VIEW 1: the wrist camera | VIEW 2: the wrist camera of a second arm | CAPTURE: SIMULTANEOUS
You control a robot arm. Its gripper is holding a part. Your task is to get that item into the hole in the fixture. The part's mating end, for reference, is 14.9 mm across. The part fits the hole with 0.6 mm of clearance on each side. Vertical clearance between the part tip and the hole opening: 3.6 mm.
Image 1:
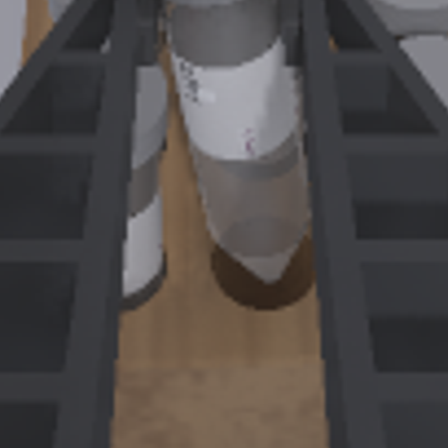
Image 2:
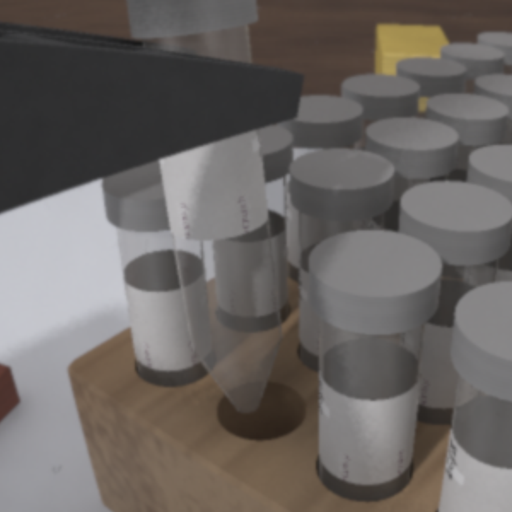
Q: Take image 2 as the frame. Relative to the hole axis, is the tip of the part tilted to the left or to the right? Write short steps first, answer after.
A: Tip at (247, 406)
50 mm back along its center line: (205, 119)
If it were straight, that would be at (230, 127)
The difference has a component of 26.0 px to the left
At about 7.09 px/mm, that's 26.0 / 7.09 = 3.7 mm
Its top leans asin(3.7 / 50) = 4° that way, so its tip points to the right
Answer: right

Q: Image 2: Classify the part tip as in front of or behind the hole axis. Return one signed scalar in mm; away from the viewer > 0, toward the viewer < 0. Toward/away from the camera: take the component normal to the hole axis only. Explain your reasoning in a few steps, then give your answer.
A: Image 2: tip at (247, 406), hole at (261, 409)
Image 1: tip at (269, 270), hole at (264, 261)
Let g be the gap along the axis, d the offset away from image 2's camera, and s the offset to the right in image 2
s ≈ -2.4 mm
In image 2 it looks 0.6 mm out along the axis: 0.75 g + 0.66 d + 0.01 s = 0.6
In image 1 it looks 0.8 mm across the axis (right is positive): -0.76 d + 0.66 s = 0.8
Solving: g = 3.6 mm, d = -3.1 mm
Answer: -3.1

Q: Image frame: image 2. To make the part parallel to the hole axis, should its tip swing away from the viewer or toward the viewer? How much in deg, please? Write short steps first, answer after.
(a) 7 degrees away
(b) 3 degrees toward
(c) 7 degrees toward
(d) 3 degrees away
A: If it were straight, the part would be seen about 49° from end-on
It's seen about 56° from end-on
Its top leans 56 - 49 = 7° away from the viewer, so its tip points toward the viewer
Answer: a

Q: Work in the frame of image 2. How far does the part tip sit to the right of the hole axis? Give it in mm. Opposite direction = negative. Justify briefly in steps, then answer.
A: Tip at (247, 406), hole at (261, 409)
Gap along the axis ≈ 3.6 mm
Pushed straight in, it lands at (248, 422)
Its miss has a component of 13.5 px to the left
Scale that way ≈ 5.67 px/mm
Offset = 13.5 / 5.67 = 2.4 mm
Answer: -2.4
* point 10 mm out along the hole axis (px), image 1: (265, 220)
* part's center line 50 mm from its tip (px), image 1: (226, 30)
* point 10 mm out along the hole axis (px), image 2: (258, 365)
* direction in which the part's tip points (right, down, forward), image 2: [0.07, 0.89, 0.45]
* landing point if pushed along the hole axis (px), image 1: (269, 284)
